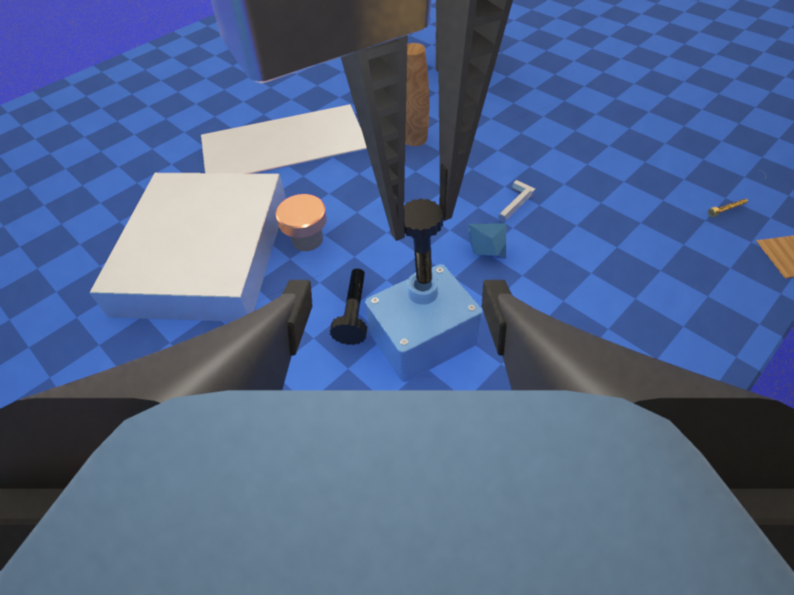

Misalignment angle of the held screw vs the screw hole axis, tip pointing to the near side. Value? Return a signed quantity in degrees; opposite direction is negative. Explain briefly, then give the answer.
If it were straight, the held screw would be seen about 41° from end-on
It's seen about 40° from end-on
Its back end leans 41 - 40 = 1° to the near side, so its tip points to the far side
=> -1
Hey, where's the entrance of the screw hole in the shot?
(422, 282)
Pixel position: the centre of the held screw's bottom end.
(424, 278)
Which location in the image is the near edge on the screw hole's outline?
(423, 289)
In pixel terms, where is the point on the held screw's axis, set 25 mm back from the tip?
(422, 250)
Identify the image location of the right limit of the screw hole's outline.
(432, 282)
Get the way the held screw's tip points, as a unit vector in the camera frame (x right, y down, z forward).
[0.07, 0.61, 0.79]
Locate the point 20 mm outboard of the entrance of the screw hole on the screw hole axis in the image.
(422, 260)
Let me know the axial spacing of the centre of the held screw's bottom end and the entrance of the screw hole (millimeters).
3.9 mm
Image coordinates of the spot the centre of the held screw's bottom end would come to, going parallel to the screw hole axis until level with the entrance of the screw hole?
(424, 282)
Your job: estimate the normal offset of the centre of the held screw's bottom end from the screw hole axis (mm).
0.8 mm
